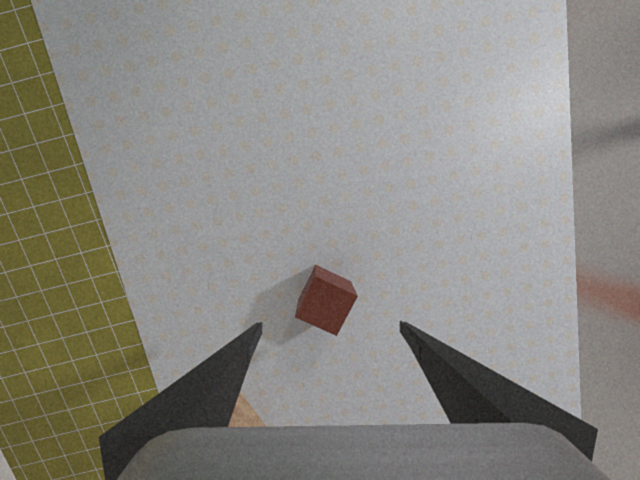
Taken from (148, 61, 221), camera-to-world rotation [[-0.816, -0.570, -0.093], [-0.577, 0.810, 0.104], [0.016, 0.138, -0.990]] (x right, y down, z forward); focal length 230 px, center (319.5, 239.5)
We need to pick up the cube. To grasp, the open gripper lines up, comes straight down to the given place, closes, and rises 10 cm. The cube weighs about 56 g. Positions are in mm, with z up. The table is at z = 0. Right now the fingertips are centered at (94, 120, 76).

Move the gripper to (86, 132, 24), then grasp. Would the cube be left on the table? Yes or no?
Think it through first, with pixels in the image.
Open fingertips: (276, 312) and (377, 311)
Their height above the table: 24 mm
Way in: clear.
The fingers overlap it by 16 mm from their tips.
Width at the pads: 43 mm
Once gripped, the pads press on it about 10° from head-on.
Weight: about 56 g
Center of mass: (325, 297), 13 mm horizontally from the middle of where it's gripped
The pads can hold that.
Answer: No

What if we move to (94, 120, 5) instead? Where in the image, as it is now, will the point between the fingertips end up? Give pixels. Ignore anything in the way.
(326, 289)

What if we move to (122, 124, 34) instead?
(297, 287)

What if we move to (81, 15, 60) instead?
(432, 209)

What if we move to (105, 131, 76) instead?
(307, 331)
